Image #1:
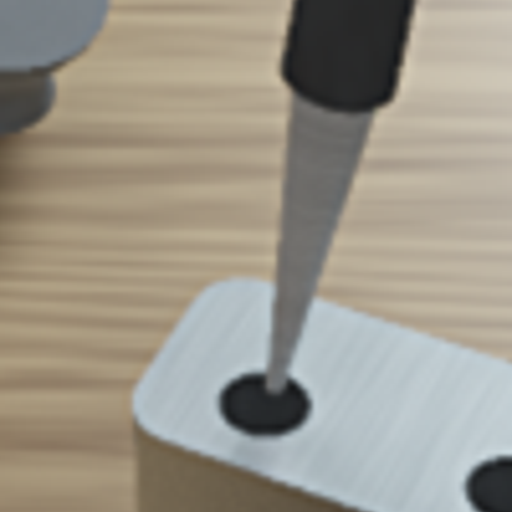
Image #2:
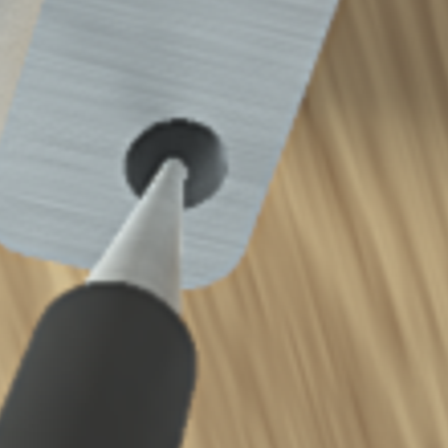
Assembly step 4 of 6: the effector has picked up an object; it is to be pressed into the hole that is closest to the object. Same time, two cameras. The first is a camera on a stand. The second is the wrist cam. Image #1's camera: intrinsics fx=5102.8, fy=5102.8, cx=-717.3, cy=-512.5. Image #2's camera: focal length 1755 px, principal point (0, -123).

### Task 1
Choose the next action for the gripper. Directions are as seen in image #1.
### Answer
Swing the object's rear end 10.5° left and 12.4° towards the camera, pivoting on its tip. Move the object 1 mm left. Then guide it straight in.
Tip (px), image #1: (274, 387)
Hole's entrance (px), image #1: (264, 404)
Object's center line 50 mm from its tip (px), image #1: (342, 57)
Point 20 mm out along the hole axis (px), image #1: (262, 293)
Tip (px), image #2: (174, 167)
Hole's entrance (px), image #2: (176, 165)
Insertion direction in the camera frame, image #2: [-0.03, -0.35, 0.94]
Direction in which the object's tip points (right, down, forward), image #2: [0.21, -0.20, 0.96]
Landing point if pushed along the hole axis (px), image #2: (171, 156)
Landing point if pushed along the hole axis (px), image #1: (274, 402)
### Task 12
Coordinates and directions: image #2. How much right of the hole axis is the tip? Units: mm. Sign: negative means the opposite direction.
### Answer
0
